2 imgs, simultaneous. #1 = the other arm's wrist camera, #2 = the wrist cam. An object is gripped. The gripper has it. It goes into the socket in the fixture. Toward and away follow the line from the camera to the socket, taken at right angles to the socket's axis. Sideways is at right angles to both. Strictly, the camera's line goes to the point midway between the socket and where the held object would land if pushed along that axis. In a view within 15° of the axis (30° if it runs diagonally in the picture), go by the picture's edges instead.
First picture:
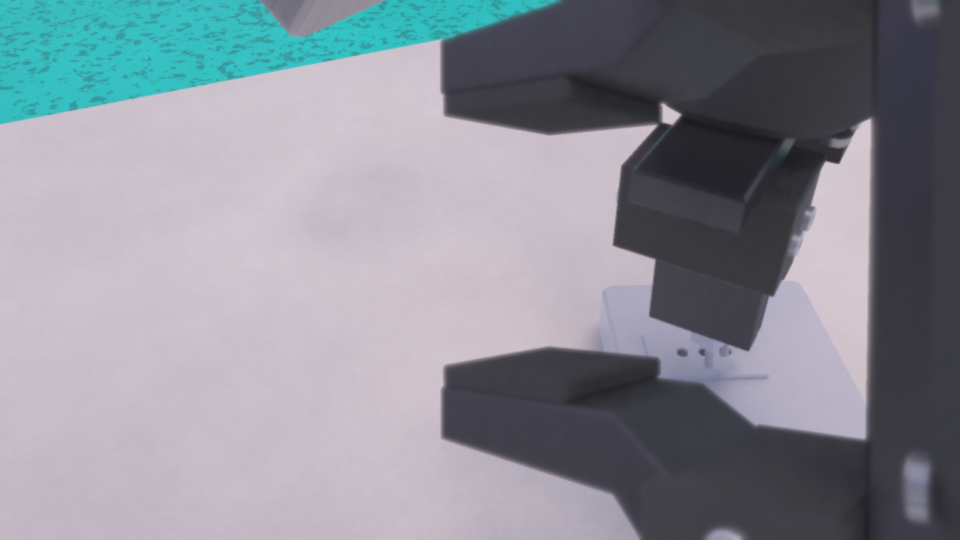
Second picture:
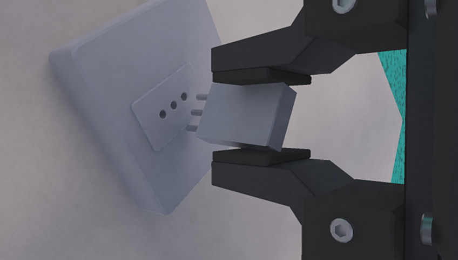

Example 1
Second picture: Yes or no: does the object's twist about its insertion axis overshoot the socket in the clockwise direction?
No
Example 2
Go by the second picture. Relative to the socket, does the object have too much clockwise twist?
No.
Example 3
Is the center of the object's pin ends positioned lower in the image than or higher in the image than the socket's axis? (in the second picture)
Lower
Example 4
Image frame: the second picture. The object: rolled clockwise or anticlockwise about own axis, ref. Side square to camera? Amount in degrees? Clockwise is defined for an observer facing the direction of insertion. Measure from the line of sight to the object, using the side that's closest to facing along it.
Clockwise, 19 degrees
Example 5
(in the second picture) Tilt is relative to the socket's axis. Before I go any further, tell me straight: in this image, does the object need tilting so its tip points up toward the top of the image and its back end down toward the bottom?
No
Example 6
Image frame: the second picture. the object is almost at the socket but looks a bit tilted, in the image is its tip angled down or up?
its tip is angled up.
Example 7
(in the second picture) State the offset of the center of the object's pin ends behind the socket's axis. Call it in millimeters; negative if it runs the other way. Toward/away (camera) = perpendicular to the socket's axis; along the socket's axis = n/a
4.7
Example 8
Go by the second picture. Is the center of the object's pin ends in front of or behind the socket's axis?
Behind
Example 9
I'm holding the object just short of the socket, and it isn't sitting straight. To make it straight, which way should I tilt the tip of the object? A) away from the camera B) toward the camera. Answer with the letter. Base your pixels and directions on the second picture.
B
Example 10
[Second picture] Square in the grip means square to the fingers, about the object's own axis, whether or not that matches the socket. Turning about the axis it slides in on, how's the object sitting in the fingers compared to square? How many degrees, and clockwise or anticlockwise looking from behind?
22 degrees clockwise
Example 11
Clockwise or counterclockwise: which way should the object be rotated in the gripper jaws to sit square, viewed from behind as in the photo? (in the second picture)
Counterclockwise
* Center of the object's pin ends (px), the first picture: (723, 354)
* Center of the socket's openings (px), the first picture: (704, 351)
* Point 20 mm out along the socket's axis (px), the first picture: (718, 285)
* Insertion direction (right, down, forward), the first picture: [0.01, 0.79, 0.62]
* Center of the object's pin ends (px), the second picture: (193, 112)
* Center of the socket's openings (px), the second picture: (174, 105)
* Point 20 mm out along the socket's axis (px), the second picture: (225, 103)
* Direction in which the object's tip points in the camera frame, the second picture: [-0.71, -0.08, 0.70]
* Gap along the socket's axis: 3.2 mm
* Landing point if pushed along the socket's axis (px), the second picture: (185, 112)
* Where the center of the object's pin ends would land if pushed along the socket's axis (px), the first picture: (721, 364)
